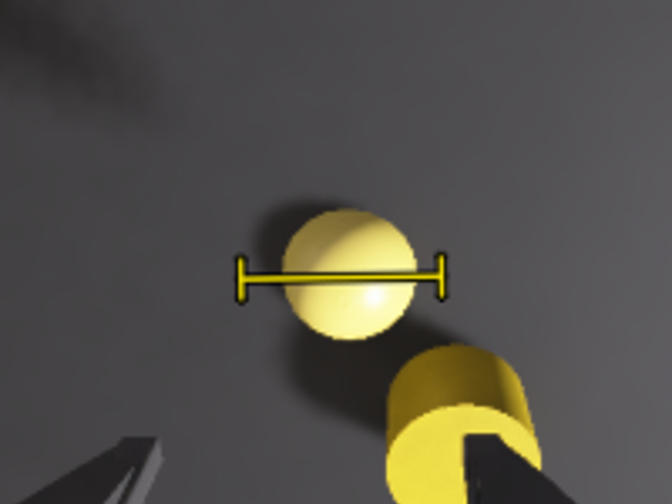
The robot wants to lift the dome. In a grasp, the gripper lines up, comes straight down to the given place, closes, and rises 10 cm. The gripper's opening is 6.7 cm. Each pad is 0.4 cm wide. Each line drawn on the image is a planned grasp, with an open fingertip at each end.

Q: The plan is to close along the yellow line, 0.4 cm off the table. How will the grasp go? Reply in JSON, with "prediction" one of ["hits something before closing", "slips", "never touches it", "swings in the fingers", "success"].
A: {"prediction": "success"}
